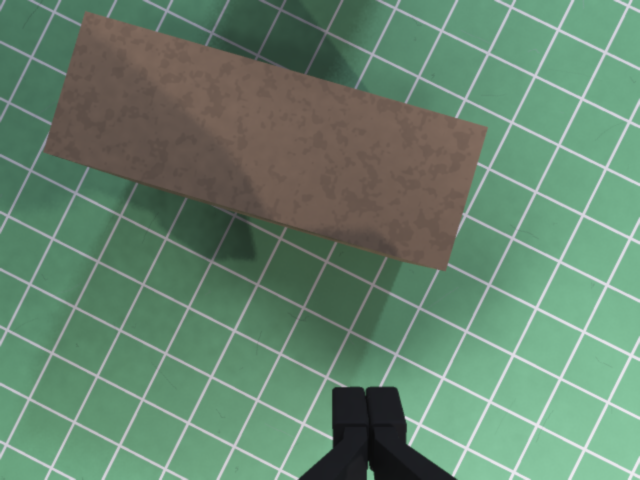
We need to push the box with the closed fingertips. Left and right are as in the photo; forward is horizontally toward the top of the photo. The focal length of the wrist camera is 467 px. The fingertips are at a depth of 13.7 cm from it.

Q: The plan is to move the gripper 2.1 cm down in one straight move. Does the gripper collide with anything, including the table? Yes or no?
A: No

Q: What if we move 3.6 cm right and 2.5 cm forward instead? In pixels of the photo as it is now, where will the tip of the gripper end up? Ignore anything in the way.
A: [488, 325]

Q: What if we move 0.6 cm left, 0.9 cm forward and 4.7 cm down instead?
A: [339, 345]
